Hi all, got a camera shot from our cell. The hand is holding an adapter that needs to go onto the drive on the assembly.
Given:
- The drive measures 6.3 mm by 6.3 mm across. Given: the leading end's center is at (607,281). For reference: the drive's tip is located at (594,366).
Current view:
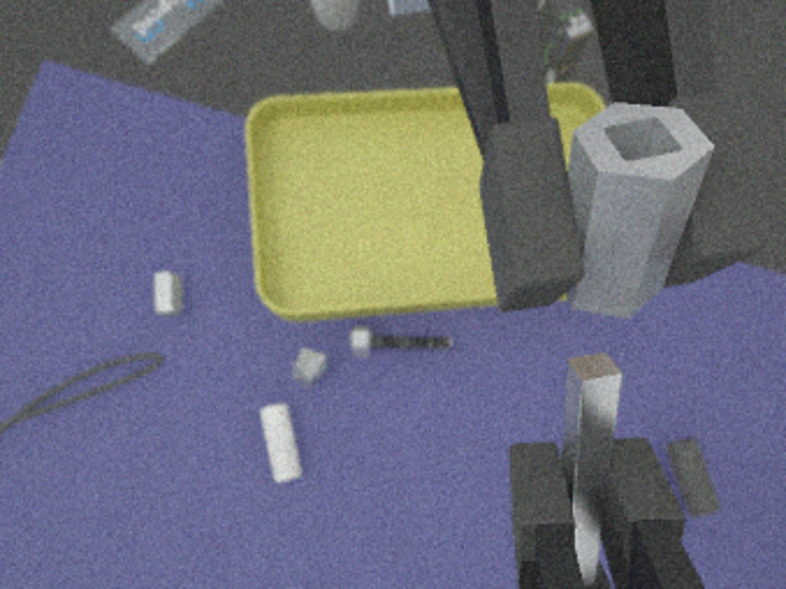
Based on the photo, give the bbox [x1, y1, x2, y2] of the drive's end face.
[566, 352, 623, 380]
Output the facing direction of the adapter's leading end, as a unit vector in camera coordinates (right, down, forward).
[0.07, 0.56, 0.83]
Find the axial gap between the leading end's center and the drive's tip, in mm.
12.1 mm
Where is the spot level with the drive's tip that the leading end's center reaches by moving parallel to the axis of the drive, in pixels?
(599,352)
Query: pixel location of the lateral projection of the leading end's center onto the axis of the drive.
(601,293)
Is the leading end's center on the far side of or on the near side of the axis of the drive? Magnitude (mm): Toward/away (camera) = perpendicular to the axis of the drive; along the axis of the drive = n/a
Far side, 4.1 mm
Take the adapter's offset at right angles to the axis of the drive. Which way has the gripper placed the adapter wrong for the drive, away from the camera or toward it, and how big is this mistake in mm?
Away from the camera, 4.1 mm.
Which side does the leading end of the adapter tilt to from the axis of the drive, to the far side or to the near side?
Far side
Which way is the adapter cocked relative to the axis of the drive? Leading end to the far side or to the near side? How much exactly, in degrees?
Far side, 21°
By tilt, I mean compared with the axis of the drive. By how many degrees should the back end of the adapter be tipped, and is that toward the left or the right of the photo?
5°, toward the left.
